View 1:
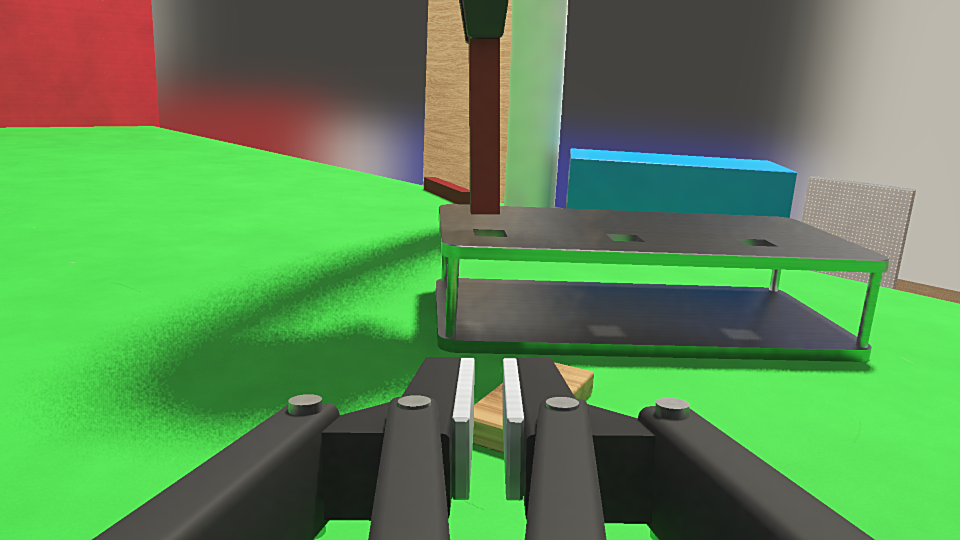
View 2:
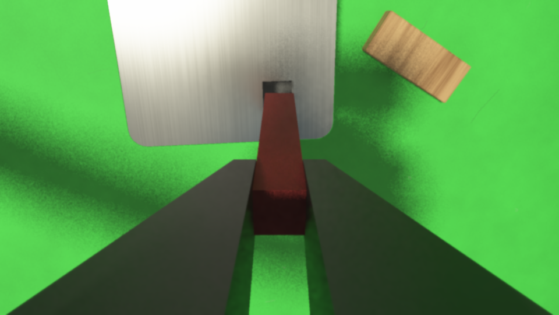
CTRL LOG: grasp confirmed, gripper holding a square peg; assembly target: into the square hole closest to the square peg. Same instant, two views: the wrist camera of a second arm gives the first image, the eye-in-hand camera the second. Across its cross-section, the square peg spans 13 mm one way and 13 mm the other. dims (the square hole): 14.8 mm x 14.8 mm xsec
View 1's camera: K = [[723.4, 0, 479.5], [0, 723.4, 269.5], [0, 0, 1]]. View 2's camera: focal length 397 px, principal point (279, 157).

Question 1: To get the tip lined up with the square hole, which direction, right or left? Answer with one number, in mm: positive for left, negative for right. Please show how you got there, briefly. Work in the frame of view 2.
Tip at (279, 106), square hole at (278, 96)
Gap along the axis ≈ 9.2 mm
Pushed straight in, it lands at (277, 102)
Its miss has a component of 0.4 px left
Scale that way ≈ 2.06 px/mm
Offset = 0.4 / 2.06 = 0.2 mm
=> -0.2
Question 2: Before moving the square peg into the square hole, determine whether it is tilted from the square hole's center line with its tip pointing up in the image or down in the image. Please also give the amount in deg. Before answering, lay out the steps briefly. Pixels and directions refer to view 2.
Tip at (279, 106)
50 mm back along its center line: (279, 147)
If it were straight, that would be at (293, 140)
The difference has a component of 7.1 px down in the image
At about 2.74 px/mm, that's 7.1 / 2.74 = 2.6 mm
Its rear end leans asin(2.6 / 50) = 3° that way, so its tip points up in the image
=> up, 3 deg
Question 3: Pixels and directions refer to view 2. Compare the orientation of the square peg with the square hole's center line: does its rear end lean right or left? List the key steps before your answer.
Tip at (279, 106)
50 mm back along its center line: (279, 147)
If it were straight, that would be at (293, 140)
The difference has a component of 13.9 px left
At about 2.87 px/mm, that's 13.9 / 2.87 = 4.8 mm
Its rear end leans asin(4.8 / 50) = 6° that way, so its tip points right
=> left
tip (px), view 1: (484, 213)
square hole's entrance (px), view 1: (489, 233)
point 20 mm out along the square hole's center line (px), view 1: (492, 189)
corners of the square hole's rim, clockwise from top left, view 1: (472, 229), (504, 230), (507, 237), (474, 235)
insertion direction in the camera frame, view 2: [-0.10, -0.35, 0.93]
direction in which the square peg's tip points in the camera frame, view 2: [0.00, -0.40, 0.92]
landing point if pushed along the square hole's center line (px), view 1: (483, 232)
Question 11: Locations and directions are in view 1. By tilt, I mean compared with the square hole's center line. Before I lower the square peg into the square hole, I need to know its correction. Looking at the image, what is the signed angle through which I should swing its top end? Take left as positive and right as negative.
-3°
